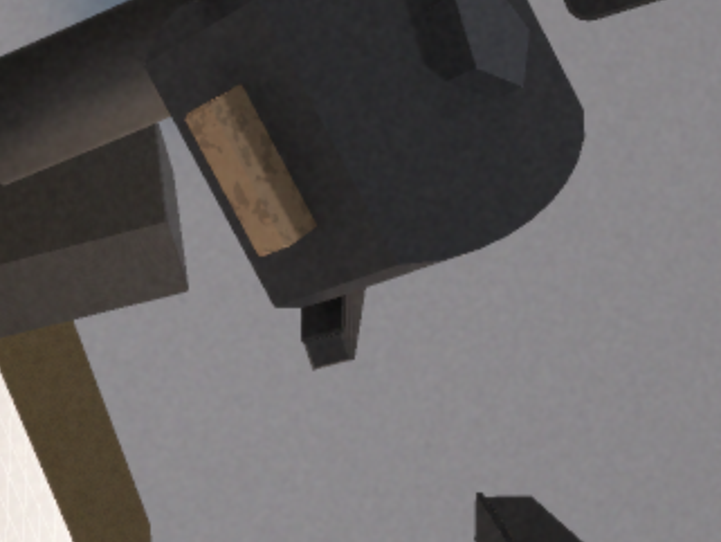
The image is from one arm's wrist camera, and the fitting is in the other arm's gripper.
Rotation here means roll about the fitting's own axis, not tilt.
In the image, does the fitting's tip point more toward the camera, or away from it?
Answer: Toward
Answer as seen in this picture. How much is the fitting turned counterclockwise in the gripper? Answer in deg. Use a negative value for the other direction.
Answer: +13
